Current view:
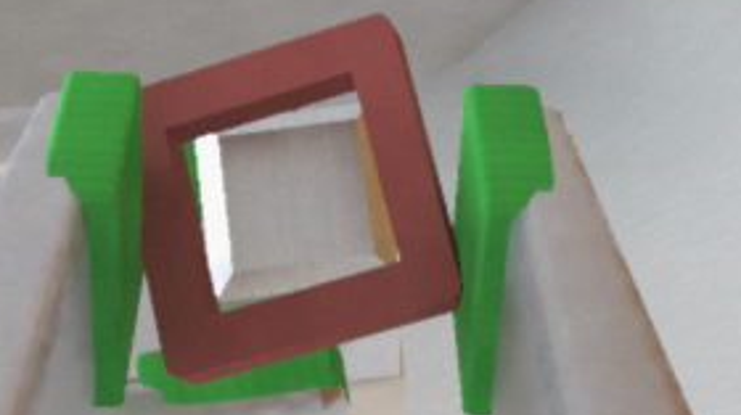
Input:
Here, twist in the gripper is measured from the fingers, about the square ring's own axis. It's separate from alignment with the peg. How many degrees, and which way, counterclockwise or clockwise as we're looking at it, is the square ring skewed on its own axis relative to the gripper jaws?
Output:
15.2 degrees counterclockwise
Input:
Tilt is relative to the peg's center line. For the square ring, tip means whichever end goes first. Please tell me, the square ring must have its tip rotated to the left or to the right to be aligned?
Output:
To the left.
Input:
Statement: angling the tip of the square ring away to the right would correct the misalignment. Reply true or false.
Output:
false
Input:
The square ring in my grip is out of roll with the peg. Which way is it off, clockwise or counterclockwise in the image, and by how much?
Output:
Counterclockwise, by 6.2°.
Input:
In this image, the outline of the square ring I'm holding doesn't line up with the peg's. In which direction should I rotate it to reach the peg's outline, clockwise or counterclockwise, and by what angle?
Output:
Clockwise, 6.2°.
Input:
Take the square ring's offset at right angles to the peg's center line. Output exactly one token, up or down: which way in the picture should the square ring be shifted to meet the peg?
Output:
up
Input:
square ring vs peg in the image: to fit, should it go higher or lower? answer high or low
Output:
high
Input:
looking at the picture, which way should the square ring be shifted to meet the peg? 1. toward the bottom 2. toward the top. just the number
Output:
2
